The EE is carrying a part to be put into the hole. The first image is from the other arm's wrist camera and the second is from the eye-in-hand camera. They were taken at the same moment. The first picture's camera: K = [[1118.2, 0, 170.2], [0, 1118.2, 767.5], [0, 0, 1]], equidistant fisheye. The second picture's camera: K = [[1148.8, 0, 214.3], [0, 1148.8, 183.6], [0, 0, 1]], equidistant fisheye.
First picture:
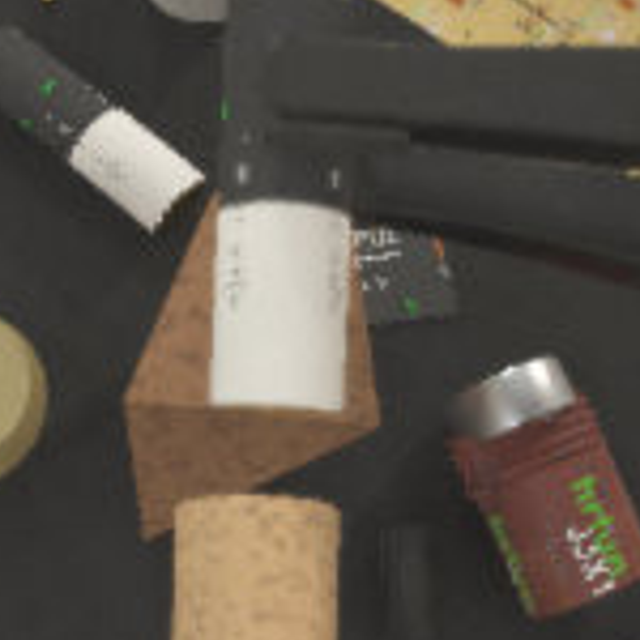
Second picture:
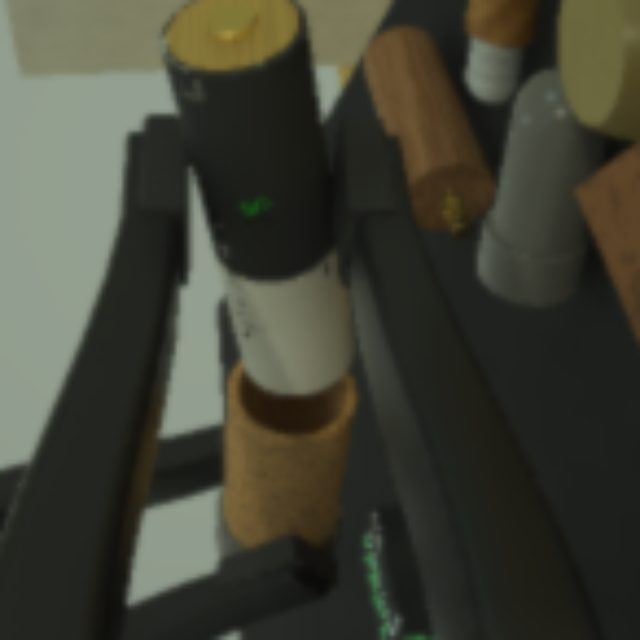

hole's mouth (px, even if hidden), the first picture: (257, 508)
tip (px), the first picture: (276, 409)
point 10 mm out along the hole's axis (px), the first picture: (258, 437)
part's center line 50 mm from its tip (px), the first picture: (288, 72)
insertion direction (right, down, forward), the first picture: [-0.02, 1.00, 0.09]
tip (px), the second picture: (298, 350)
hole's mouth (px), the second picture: (292, 390)
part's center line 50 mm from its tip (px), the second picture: (251, 118)
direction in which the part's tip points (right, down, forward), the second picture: [0.18, 0.71, 0.68]
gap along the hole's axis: 14.0 mm
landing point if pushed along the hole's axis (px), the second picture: (293, 402)
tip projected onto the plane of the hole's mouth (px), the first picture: (275, 508)
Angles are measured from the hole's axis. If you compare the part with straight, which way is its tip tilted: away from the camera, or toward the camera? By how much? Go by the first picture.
Away from the camera, 11 degrees
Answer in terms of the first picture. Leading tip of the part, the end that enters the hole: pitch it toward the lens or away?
Toward the lens
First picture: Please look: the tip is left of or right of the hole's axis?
right
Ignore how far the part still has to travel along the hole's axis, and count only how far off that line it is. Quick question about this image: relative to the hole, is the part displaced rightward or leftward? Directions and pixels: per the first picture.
It's displaced rightward.
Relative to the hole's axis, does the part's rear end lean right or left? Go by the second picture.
left
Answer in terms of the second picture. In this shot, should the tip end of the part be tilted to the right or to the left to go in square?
It should be tilted to the left.
